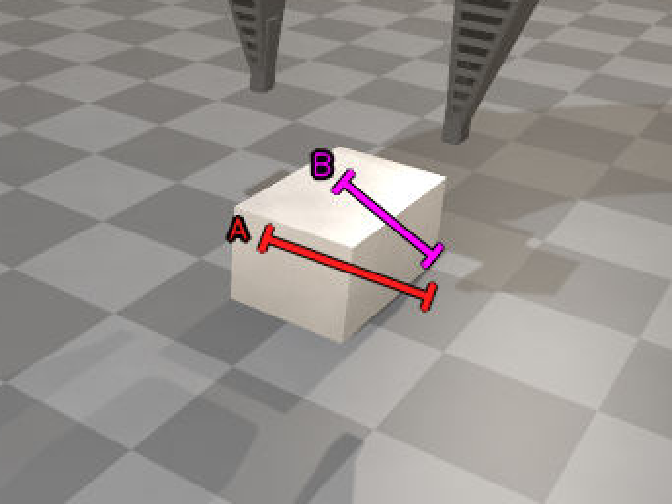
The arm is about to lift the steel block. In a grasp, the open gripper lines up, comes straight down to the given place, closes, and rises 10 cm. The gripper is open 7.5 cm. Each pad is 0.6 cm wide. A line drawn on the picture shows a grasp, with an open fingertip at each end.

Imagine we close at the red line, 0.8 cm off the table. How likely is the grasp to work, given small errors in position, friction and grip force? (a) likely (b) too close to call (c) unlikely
a
